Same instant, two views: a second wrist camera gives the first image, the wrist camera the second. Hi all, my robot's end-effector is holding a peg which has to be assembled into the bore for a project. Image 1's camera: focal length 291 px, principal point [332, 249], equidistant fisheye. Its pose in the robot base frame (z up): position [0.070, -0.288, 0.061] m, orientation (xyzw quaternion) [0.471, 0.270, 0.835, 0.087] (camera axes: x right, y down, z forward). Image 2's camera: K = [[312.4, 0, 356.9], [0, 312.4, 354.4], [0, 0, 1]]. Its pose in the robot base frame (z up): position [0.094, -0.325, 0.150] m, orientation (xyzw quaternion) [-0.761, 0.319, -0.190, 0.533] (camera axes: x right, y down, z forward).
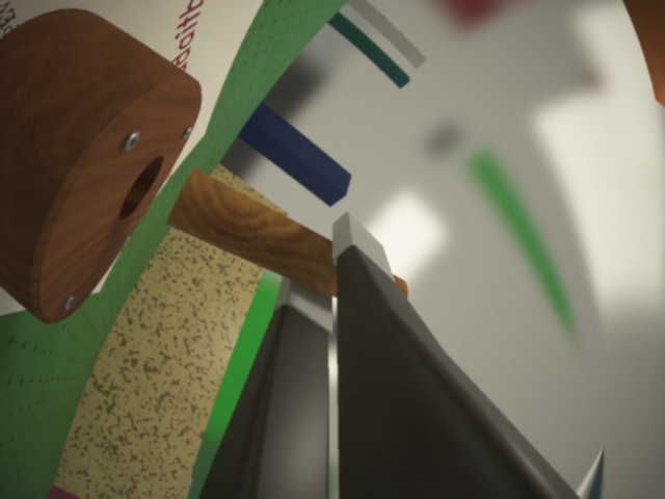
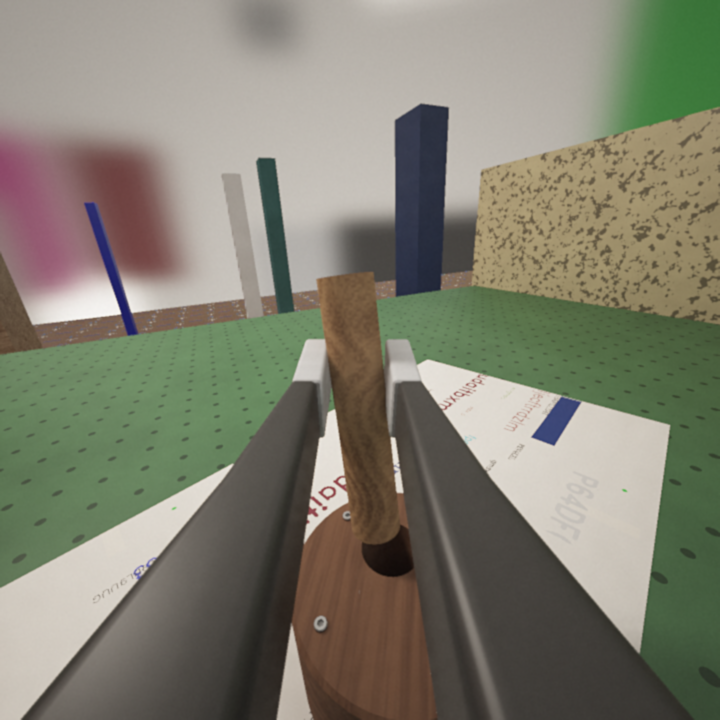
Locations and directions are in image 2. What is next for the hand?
Swing the peg's rear end 4° to the right and 9° toward the viewer, pivoting on its leading end. Move the peg 5.1 mm to the right. Then guide it straight in.
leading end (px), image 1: [179, 195]
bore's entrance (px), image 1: [141, 188]
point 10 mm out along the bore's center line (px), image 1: [167, 206]
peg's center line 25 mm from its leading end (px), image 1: [253, 231]
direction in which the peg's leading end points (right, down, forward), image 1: [-0.76, -0.39, -0.51]
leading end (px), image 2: [375, 524]
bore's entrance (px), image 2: [390, 547]
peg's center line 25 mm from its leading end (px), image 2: [368, 462]
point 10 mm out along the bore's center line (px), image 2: [390, 527]
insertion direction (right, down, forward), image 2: [0.05, 0.93, 0.36]
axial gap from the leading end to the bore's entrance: 11.2 mm
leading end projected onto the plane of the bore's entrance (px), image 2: [376, 546]
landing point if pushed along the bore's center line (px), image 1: [149, 173]
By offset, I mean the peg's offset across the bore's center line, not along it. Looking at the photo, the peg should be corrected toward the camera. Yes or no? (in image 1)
No
